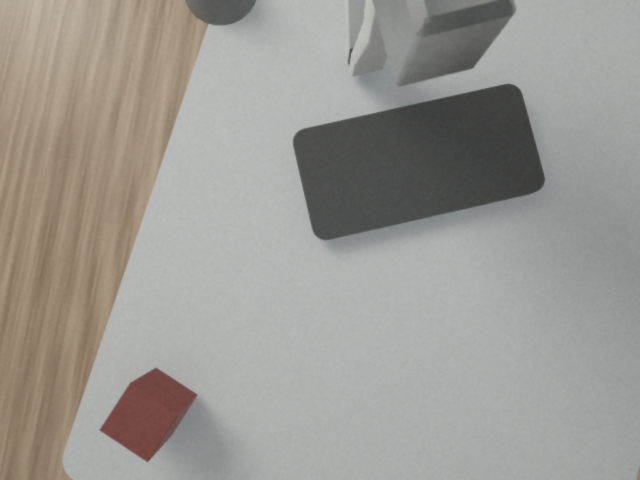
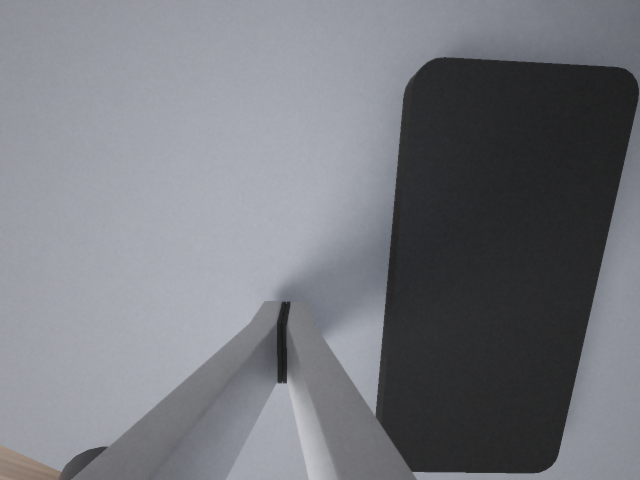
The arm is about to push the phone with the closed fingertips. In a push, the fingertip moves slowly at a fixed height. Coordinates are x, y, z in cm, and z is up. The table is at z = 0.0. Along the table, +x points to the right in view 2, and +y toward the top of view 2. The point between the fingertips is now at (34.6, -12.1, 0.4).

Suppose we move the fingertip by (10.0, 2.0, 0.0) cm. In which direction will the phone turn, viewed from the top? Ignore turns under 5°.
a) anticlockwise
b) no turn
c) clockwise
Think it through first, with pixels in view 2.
The push goes from (286, 328) to (534, 280).
In view 2, it goes mostly right.
The center of mass is at (487, 290).
The push's line passes through the center of mass.
Pushing right, through the center of mass, slides it with almost no turn.
Answer: b

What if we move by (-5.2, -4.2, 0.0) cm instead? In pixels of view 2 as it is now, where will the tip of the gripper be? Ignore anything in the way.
(166, 421)
